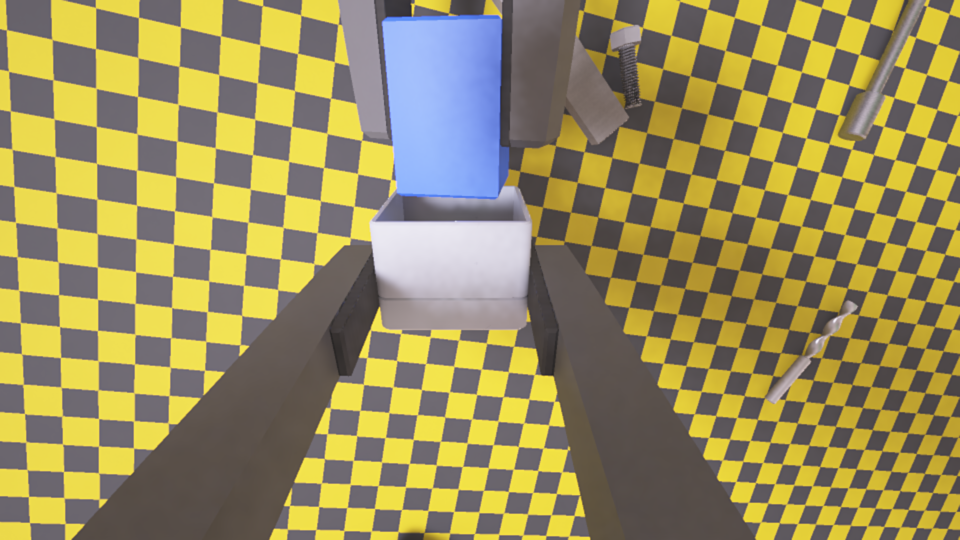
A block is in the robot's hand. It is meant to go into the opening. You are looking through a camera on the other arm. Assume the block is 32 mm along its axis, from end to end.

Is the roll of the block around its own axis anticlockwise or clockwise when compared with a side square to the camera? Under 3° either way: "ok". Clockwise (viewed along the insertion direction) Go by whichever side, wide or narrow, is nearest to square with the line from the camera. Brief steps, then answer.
Across its tip, its midline runs from (415,185) to (500,188)
Square to the camera, that would run from (414,187) to (500,186)
So it's rolled about 12° clockwise
So: Clockwise

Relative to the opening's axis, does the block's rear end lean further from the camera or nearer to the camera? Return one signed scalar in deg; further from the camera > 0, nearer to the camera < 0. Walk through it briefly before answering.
Tip at (457,186)
30 mm back along its center line: (454,37)
If it were straight, that would be at (454,37)
The difference has a component of 0.0 px nearer to the camera
At about 0.55 px/mm, that's 0.0 / 0.55 = 0.0 mm
Its rear end leans asin(0.0 / 30) = 0° that way
So: 0

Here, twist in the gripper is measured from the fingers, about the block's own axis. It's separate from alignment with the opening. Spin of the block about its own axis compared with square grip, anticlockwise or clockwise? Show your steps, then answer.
Across its tip, its midline runs from (415,185) to (500,188)
Square in the fingers, that would run from (421,182) to (497,191)
So it's rolled about 16° anticlockwise
So: Anticlockwise

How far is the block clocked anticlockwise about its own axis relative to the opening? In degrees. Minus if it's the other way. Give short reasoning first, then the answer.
Across its tip, its midline runs from (415,185) to (500,188)
Matched to the opening, that would run from (414,186) to (500,186)
So it's rolled about 9° clockwise
So: -9

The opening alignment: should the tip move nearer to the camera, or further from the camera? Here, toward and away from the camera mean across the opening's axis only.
Nearer

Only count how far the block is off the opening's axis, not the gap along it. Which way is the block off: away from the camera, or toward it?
away

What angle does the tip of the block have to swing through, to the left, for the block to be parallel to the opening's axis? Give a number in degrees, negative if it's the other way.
0
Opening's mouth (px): (454,201)
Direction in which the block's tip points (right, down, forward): [0.00, 0.91, 0.42]
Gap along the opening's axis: 2.2 mm
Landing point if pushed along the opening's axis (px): (457,196)
